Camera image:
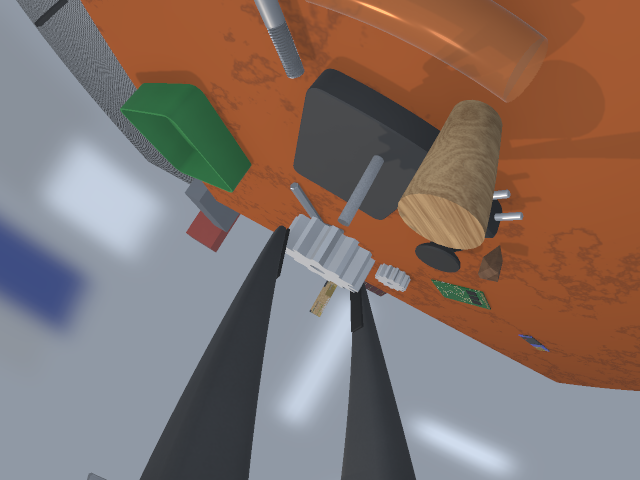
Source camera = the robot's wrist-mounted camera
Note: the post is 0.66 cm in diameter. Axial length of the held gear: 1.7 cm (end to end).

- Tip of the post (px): (343, 222)
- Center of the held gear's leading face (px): (335, 240)
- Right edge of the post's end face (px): (348, 225)
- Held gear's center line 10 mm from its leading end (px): (324, 257)
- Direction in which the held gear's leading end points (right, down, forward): [0.51, -0.84, 0.17]
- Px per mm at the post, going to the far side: 0.7
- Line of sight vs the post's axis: 70.3°
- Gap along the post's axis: 9 mm
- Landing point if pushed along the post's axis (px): (343, 224)
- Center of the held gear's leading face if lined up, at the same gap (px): (334, 238)
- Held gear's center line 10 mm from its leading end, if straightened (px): (325, 257)
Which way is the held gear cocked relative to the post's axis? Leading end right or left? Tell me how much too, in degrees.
Right, 1.3°
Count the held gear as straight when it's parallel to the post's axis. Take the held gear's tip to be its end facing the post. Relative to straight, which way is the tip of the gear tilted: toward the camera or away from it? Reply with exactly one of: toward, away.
toward
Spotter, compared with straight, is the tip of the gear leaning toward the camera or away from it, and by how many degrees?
Toward the camera, 3.2°
